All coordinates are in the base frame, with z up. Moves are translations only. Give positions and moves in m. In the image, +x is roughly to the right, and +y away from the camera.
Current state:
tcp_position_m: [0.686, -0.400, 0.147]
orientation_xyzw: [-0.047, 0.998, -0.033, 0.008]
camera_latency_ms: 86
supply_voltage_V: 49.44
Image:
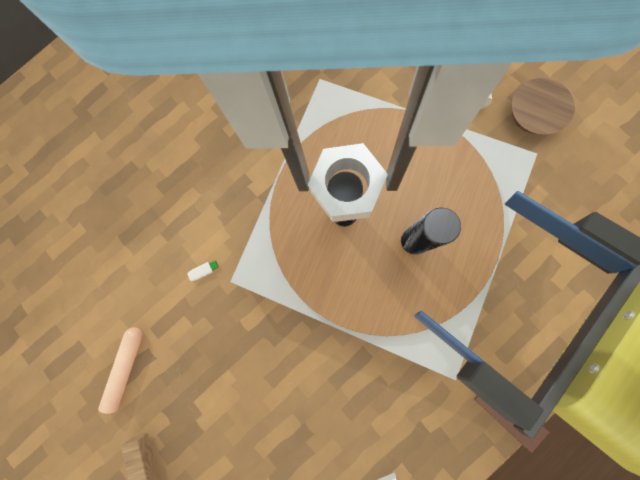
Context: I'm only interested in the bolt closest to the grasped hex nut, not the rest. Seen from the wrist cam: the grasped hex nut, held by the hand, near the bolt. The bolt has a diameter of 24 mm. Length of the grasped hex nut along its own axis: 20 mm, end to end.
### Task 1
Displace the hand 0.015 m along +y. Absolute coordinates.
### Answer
[0.686, -0.385, 0.147]
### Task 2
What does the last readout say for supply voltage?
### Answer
49.44 V
